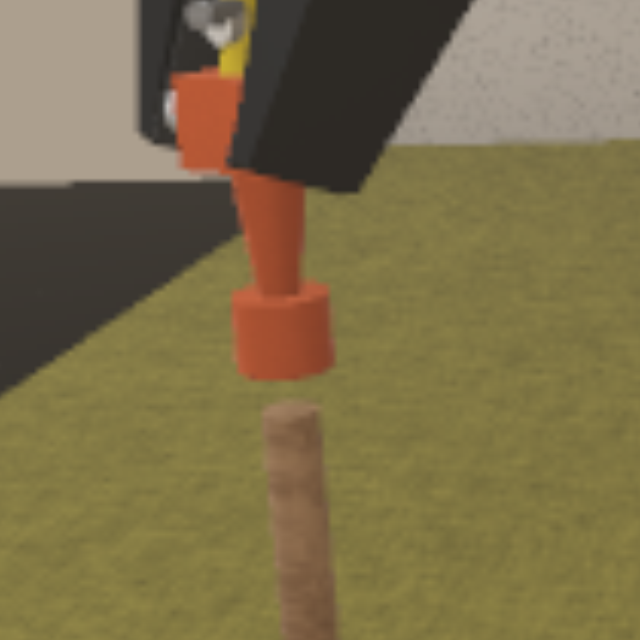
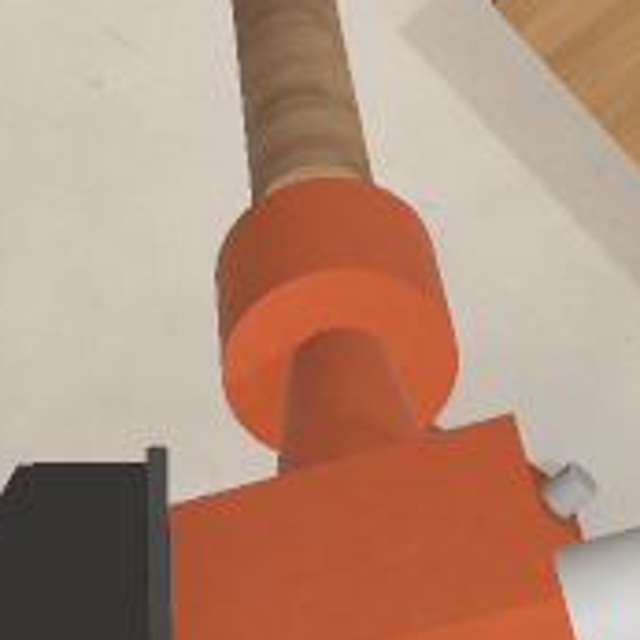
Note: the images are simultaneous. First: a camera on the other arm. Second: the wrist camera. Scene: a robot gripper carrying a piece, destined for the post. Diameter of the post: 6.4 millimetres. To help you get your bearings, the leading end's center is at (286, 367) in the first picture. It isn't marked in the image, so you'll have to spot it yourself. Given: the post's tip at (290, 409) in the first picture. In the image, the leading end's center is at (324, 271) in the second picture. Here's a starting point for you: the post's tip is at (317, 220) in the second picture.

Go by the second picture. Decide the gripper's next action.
It's lined up and straight, so push it straight on.
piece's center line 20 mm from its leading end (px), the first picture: (270, 190)
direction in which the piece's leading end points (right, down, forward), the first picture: [0.08, 0.98, 0.17]
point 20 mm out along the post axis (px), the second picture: (353, 459)
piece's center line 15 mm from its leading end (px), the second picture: (353, 457)
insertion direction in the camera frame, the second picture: [-0.01, -0.62, 0.79]
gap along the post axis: 4.9 mm
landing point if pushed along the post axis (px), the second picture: (317, 220)
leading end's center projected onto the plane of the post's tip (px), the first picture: (290, 409)
